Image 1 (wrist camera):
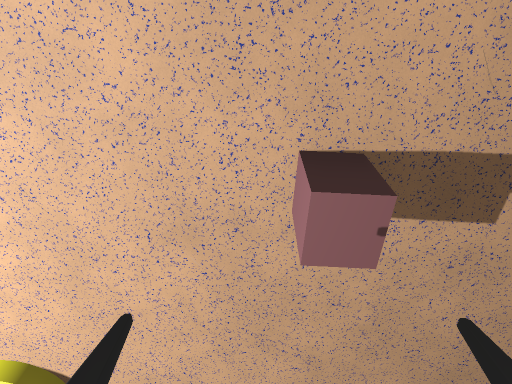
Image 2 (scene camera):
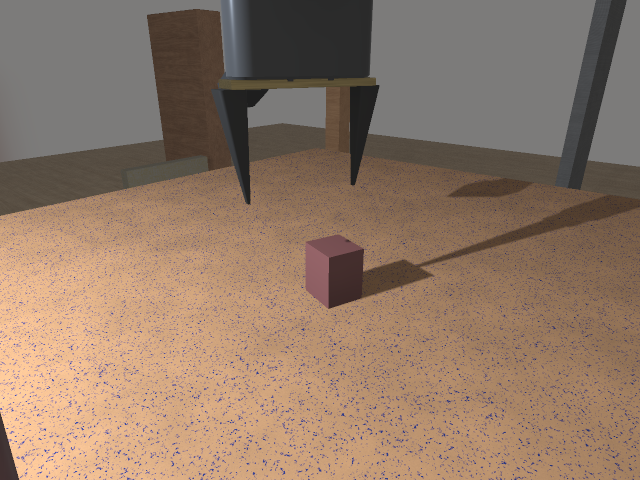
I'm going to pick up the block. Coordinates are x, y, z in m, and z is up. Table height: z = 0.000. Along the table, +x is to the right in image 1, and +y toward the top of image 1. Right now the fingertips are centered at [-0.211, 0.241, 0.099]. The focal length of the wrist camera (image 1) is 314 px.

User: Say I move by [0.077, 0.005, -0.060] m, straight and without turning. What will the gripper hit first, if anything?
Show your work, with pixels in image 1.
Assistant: Path of the gripper's tip: [293, 319] to [452, 204]
Height above the table: 0.099 m to 0.038 m
After 0.082 m, a finger hits the block at [321, 213].
Answer: The block
